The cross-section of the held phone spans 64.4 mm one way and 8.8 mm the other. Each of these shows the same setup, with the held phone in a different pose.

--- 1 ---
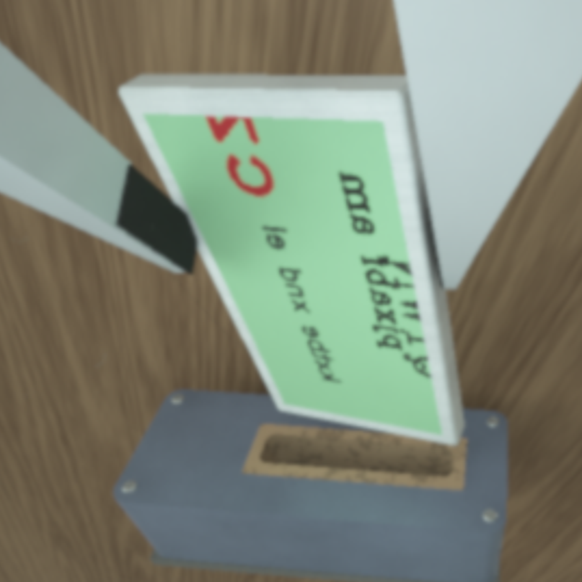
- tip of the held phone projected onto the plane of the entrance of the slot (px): [373, 451]

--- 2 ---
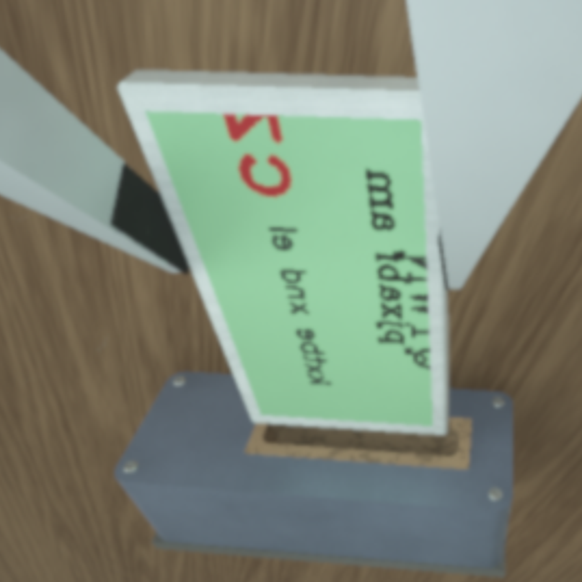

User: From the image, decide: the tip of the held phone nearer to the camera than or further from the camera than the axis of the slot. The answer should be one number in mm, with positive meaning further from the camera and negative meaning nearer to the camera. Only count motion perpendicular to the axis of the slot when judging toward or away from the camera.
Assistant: -2
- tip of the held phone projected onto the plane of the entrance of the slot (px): [355, 441]
